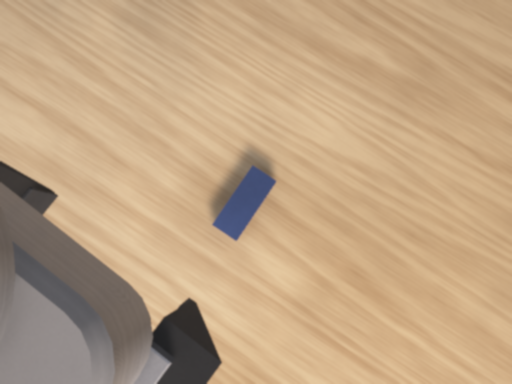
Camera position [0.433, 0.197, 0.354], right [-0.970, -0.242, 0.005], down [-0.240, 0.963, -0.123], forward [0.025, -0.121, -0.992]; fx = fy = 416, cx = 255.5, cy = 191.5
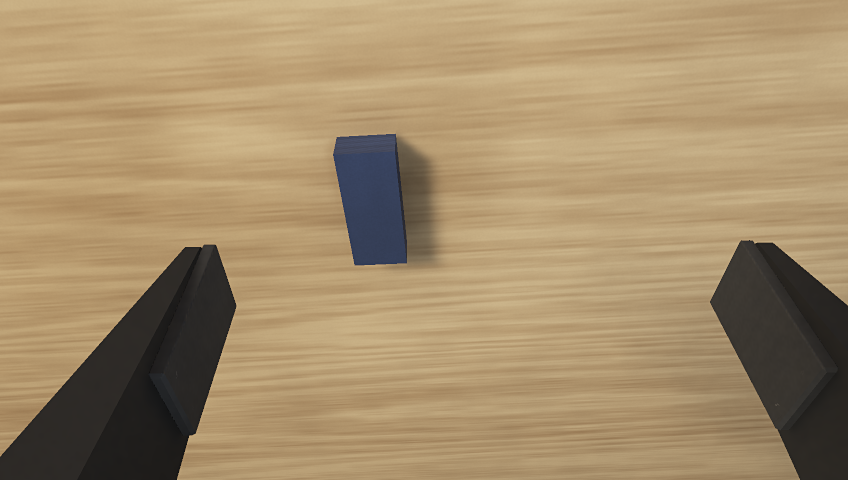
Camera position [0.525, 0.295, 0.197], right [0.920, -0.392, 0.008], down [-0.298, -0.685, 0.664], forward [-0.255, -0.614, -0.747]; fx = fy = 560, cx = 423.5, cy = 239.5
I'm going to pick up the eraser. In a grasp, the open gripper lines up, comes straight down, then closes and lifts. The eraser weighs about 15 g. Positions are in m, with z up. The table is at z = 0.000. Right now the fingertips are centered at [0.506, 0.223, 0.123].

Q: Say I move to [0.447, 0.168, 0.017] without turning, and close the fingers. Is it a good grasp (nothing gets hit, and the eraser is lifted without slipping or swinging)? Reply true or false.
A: false

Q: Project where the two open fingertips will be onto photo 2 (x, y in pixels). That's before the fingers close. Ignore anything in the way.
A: [254, 218] and [476, 216]

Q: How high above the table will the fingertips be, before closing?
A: 0.017 m

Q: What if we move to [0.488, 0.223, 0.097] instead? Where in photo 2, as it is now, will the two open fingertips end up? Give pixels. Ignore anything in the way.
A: [193, 215] and [596, 212]

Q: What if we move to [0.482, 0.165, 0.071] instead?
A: [315, 298] and [594, 295]
